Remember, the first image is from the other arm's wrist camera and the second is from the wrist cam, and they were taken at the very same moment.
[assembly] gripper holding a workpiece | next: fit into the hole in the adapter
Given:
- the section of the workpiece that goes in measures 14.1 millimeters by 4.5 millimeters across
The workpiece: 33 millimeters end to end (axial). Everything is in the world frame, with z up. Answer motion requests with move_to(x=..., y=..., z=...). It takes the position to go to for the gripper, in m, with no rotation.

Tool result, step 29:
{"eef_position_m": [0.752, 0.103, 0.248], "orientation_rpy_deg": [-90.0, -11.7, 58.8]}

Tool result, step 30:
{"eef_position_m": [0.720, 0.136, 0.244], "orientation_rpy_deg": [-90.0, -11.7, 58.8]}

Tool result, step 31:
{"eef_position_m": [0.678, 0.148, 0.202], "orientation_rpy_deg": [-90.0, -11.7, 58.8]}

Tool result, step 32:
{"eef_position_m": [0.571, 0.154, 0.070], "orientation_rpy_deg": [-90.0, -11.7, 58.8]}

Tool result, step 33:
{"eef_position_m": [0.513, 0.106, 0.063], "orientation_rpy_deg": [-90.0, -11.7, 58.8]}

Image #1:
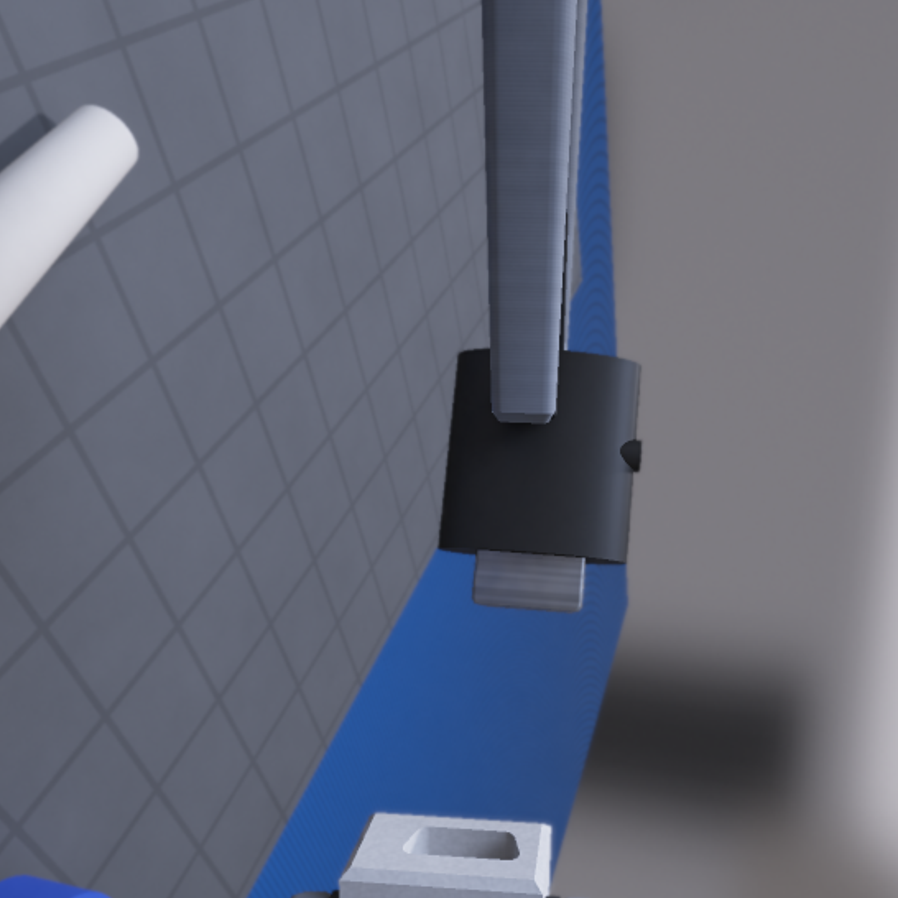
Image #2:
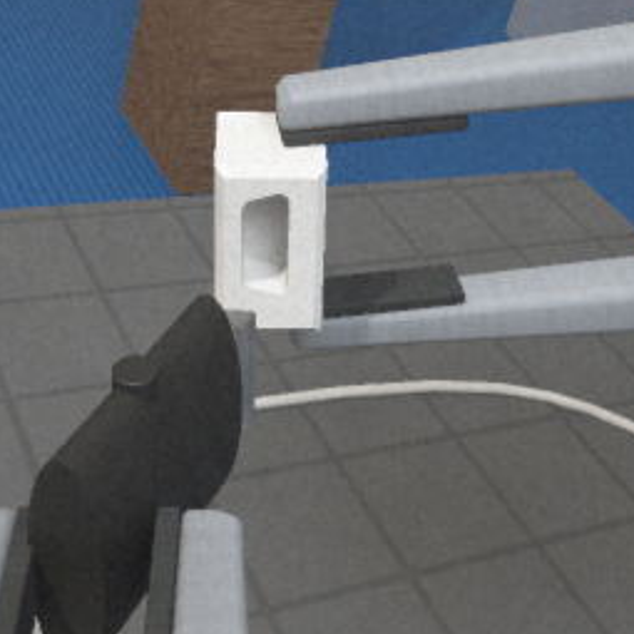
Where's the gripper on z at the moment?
0.063 m
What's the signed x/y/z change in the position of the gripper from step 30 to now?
[-0.207, -0.030, -0.181]
